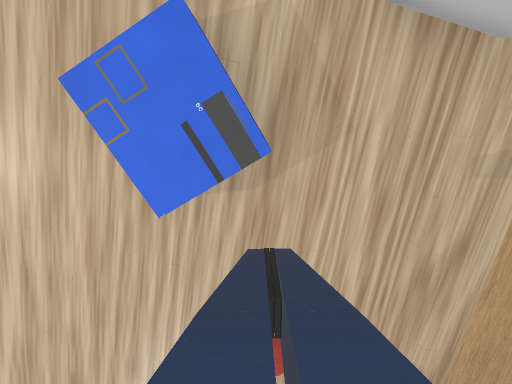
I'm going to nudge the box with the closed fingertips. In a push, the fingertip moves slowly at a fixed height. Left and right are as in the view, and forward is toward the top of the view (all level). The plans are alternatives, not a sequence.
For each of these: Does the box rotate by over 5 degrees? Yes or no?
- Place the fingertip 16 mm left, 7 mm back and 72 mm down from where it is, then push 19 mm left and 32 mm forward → No
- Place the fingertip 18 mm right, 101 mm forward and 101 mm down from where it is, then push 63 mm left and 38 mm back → No
